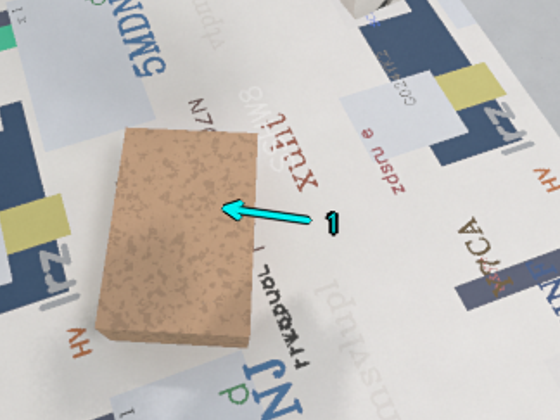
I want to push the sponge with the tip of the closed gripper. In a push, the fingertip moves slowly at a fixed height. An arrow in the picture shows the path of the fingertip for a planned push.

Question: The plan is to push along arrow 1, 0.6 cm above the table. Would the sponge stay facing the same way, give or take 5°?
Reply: No
